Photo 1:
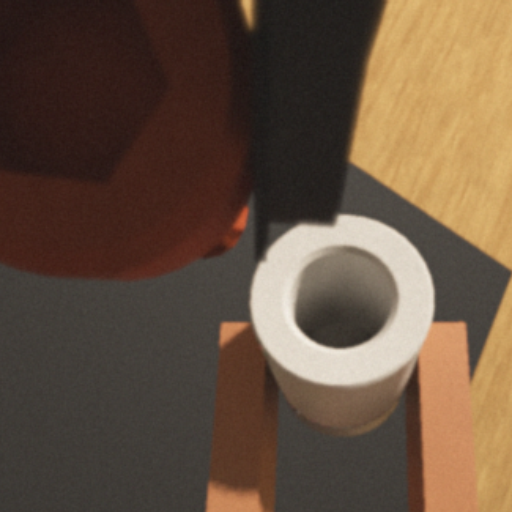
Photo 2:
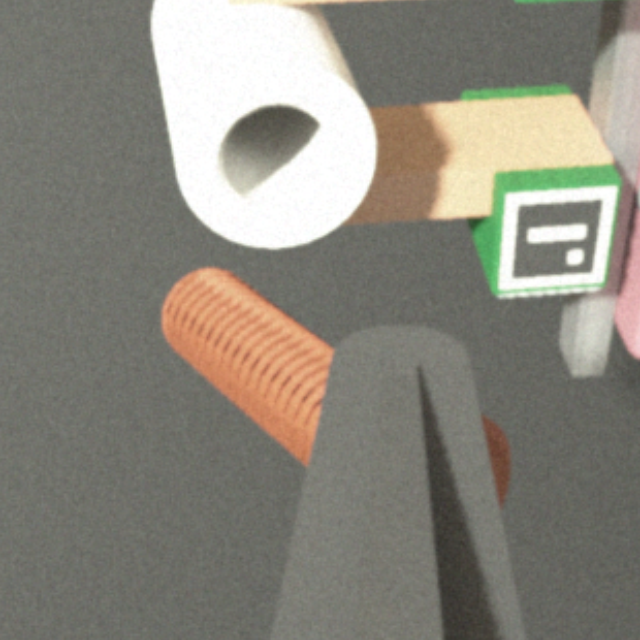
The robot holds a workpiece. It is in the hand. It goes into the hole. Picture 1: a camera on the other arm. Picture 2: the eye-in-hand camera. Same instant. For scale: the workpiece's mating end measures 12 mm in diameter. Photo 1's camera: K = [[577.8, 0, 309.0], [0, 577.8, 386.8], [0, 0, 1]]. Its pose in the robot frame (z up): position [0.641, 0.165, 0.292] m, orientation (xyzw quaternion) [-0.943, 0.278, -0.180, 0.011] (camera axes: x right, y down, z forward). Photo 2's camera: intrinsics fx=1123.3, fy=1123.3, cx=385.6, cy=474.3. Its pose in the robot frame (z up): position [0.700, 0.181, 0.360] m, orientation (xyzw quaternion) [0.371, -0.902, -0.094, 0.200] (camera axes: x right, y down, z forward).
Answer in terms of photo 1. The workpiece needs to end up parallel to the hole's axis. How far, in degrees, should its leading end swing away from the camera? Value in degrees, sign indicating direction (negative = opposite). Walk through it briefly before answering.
Leading end at [201, 211]
30 mm back along its center line: [146, 159]
If it were straight, that would be at [108, 7]
The difference has a component of 130.3 px toward the camera
At about 10.72 px/mm, that's 130.3 / 10.72 = 12.2 mm
Its tail end leans asin(12.2 / 30) = 24° that way, so its leading end points away from the camera
Answer: -24

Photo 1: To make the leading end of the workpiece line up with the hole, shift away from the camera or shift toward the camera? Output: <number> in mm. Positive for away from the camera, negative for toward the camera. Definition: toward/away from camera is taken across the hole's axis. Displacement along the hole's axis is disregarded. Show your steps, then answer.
Photo 1: leading end at [201, 211], hole at [340, 297]
Photo 2: leading end at [203, 311], hole at [279, 161]
Let g be the gap along the axis, d the offset away from photo 1's camera, and s the offset to the right in photo 1
s ≈ -14.0 mm
In photo 1 it looks 11.5 mm out along the axis: 0.38 g + 0.9 d + 0.23 s = 11.5
In photo 2 it looks 14.3 mm out along the axis: 0.48 g + 0.06 d - 0.87 s = 14.3
Solving: g = 2.5 mm, d = 15.3 mm
Answer: -15.3

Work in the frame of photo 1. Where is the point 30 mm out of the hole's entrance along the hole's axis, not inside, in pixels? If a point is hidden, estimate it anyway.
[336, 144]

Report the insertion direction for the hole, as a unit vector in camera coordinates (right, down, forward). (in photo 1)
[0.06, 0.23, 0.97]

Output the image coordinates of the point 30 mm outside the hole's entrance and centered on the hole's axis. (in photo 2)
[326, 309]

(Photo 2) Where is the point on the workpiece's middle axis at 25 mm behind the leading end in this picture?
[312, 399]

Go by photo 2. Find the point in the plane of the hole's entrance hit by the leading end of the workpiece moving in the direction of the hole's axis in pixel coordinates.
[202, 301]

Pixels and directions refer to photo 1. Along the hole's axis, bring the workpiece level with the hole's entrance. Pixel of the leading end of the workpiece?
[205, 221]
